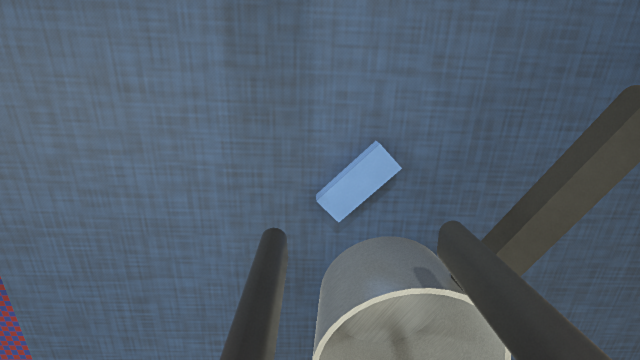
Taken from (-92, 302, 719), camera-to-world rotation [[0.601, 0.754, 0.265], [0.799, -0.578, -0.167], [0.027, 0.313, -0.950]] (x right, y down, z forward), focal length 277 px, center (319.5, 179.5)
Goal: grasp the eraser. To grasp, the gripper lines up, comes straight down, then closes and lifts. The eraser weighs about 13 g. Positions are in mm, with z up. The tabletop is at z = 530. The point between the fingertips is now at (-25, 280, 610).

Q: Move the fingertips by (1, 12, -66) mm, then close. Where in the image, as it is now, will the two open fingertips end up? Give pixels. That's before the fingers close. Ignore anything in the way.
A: (310, 185) and (411, 181)

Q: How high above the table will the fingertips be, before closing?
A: 15 mm

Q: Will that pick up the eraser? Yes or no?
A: No
